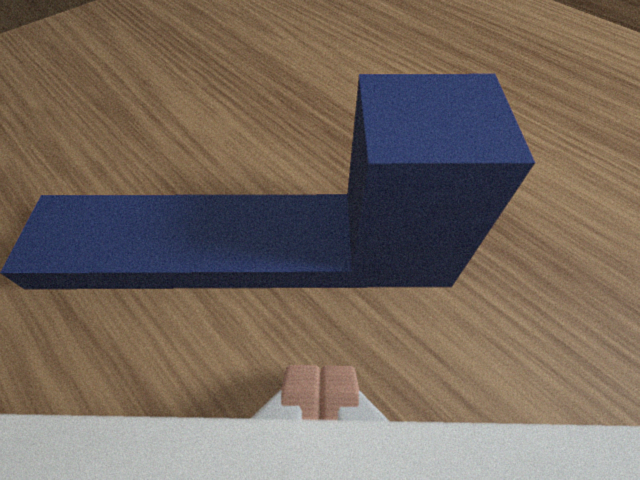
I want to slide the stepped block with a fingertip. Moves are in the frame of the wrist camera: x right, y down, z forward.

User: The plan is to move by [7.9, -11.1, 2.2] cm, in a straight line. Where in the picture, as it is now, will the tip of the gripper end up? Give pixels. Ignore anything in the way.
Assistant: [533, 59]

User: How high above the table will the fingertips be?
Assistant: 5.4 cm

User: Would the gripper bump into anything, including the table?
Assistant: Yes.
